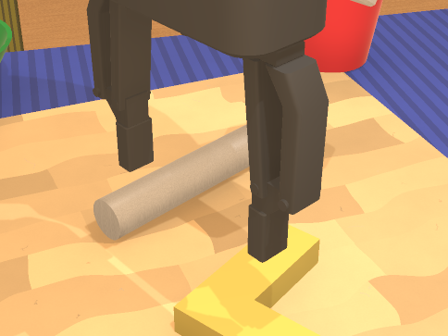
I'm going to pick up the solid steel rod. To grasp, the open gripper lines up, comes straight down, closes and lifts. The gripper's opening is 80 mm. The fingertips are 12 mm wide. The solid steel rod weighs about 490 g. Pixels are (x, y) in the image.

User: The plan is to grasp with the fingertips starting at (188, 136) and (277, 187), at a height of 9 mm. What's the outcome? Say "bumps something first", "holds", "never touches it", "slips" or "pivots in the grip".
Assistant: holds
